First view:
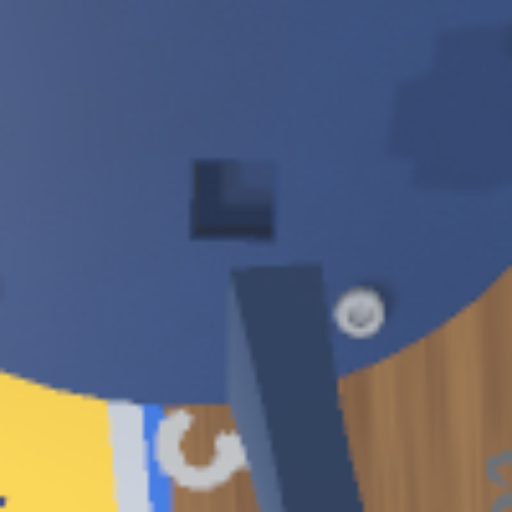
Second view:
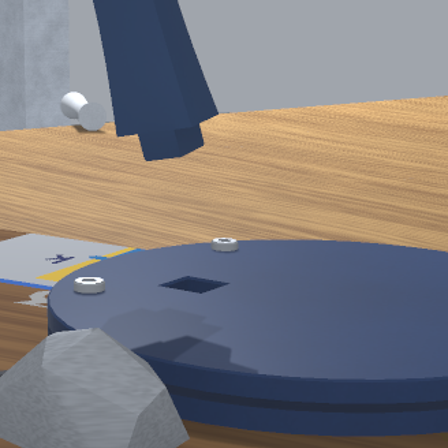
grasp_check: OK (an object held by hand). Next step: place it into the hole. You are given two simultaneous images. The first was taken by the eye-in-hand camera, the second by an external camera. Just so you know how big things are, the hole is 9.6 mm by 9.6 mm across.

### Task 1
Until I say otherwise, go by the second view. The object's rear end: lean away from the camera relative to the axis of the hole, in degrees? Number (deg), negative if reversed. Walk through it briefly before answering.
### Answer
If it were straight, the object would be seen about 82° from end-on
It's seen about 81° from end-on
Its rear end leans 82 - 81 = 1° towards the camera, so its tip points away from the camera
Answer: -1

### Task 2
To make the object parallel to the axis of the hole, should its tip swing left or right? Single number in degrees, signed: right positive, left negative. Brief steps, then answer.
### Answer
Tip at (175, 153)
20 mm back along its center line: (148, 51)
If it were straight, that would be at (176, 48)
The difference has a component of 27.9 px left
At about 5.35 px/mm, that's 27.9 / 5.35 = 5.2 mm
Its rear end leans asin(5.2 / 20) = 15° that way, so its tip points right
Answer: -15

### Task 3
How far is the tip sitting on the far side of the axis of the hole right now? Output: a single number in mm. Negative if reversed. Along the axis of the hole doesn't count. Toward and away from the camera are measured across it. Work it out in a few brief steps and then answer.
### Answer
The second view: tip at (175, 153), hole at (194, 284)
The first view: tip at (267, 303), hole at (234, 200)
Let g be the gap along the axis, d the offset away from the second view's camera, and s the offset to the right in the second view
s ≈ -4.0 mm
In the second view it looks 25.2 mm out along the axis: 0.97 g + 0.24 d = 25.2
In the first view it looks 5.4 mm across the axis (right is positive): -0.75 d - 0.67 s = 5.4
Solving: g = 26.9 mm, d = -3.6 mm
Answer: -3.6

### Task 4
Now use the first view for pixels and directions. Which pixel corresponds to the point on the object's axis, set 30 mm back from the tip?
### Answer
(305, 484)

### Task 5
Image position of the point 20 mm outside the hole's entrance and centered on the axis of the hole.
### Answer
(224, 265)

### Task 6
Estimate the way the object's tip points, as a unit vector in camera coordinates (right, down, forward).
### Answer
[-0.16, -0.51, 0.85]

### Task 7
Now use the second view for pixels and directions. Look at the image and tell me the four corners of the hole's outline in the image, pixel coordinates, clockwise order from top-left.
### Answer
(160, 285), (187, 276), (227, 283), (200, 292)

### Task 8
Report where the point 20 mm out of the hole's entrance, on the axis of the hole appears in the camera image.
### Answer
(195, 186)

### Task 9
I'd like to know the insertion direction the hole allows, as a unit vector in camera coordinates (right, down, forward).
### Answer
[-0.05, 0.96, 0.27]

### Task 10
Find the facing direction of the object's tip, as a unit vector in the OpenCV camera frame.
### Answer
[0.21, 0.93, 0.31]

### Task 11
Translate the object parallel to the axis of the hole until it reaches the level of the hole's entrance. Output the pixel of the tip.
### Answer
(174, 288)

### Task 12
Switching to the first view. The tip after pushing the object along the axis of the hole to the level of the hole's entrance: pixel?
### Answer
(277, 212)

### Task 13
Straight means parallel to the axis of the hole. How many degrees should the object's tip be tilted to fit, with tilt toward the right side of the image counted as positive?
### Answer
11°
